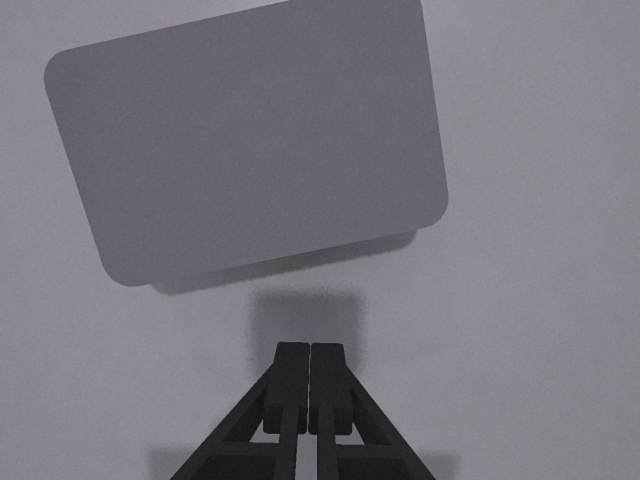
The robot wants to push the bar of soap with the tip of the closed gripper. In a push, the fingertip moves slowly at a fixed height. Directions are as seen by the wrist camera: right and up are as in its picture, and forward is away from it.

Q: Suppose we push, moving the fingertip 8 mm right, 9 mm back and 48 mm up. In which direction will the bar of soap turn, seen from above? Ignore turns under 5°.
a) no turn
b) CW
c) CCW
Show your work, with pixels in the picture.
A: The push goes from (310, 353) to (336, 198).
In the picture, it goes mostly up.
The center of mass is at (261, 147).
The push's line passes right of the center of mass.
Pushing up, right of the center of mass, turns it counterclockwise.
Answer: c

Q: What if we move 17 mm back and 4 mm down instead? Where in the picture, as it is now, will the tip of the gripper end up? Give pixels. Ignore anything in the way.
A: (308, 389)

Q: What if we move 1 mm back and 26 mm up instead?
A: (308, 271)

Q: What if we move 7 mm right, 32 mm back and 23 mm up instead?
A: (339, 293)
